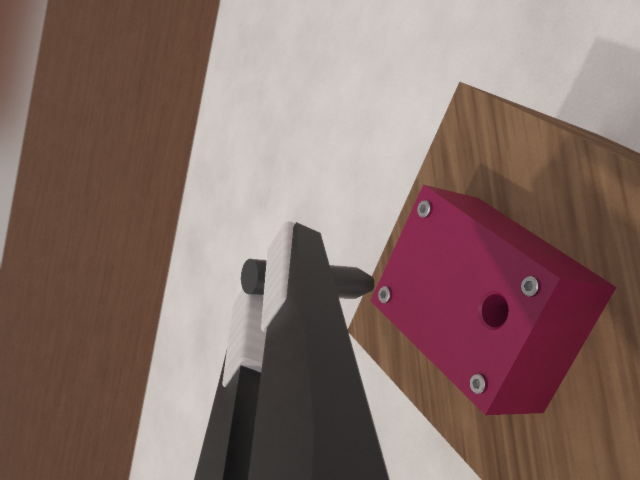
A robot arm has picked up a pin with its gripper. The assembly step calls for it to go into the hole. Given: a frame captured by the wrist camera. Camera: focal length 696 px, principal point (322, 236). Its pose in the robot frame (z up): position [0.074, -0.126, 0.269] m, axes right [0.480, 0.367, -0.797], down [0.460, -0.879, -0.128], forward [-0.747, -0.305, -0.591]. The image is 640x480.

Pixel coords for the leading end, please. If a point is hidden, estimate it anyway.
(369, 283)
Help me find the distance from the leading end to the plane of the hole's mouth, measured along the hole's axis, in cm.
4.31 cm
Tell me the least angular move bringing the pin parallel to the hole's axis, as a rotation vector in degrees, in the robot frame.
[-3, 1, 0]
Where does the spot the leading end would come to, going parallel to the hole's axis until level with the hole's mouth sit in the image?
(498, 298)
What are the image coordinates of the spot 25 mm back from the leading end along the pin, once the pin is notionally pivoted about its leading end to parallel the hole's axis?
(271, 272)
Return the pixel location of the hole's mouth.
(492, 310)
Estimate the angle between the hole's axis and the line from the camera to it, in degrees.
39.4 deg
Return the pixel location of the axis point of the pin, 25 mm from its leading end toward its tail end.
(268, 277)
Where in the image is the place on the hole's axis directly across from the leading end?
(363, 297)
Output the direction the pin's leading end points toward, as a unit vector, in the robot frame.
[0.02, 0.06, -1.00]
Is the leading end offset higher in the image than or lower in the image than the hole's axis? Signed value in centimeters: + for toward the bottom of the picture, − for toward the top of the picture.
-0.30
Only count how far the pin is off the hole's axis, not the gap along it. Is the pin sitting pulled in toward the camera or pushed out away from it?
Pulled in toward the camera, 1.5 mm.
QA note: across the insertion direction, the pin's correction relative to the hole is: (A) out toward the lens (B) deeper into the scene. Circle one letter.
B
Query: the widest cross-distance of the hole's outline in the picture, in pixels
33 px
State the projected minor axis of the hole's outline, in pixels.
26 px
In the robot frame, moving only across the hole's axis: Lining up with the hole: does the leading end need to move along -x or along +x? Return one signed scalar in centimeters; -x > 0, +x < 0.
0.00
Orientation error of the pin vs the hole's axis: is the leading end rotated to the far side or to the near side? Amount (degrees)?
near side, 2.4 deg
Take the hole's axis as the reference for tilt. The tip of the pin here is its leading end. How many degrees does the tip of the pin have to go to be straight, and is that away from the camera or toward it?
2.4°, away from the camera
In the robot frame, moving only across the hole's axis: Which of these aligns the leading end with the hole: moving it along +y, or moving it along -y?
-y
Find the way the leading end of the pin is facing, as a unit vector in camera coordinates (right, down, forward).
[0.82, 0.09, 0.56]
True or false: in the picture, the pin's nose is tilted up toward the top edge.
True
